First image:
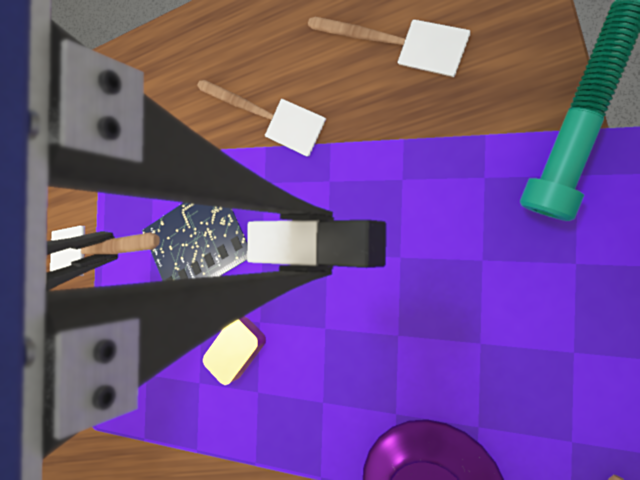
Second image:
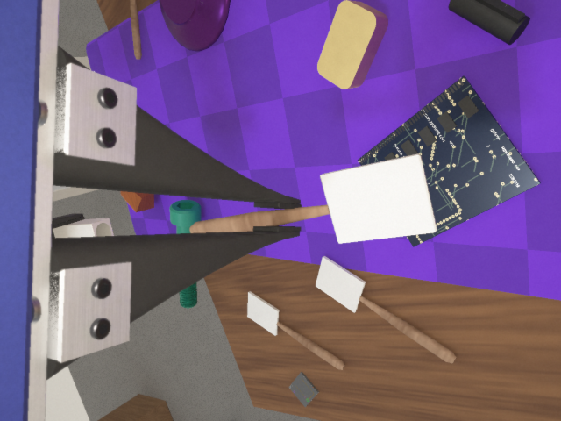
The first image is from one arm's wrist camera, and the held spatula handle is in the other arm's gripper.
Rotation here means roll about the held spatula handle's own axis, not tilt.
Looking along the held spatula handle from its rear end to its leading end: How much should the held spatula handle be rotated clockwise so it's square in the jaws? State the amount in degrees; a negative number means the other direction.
20
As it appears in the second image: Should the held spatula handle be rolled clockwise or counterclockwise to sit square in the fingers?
Clockwise
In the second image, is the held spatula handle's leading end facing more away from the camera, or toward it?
Away
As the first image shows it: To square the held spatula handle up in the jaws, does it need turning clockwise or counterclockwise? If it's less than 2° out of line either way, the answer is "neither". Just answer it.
Counterclockwise
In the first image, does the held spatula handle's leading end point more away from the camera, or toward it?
Toward
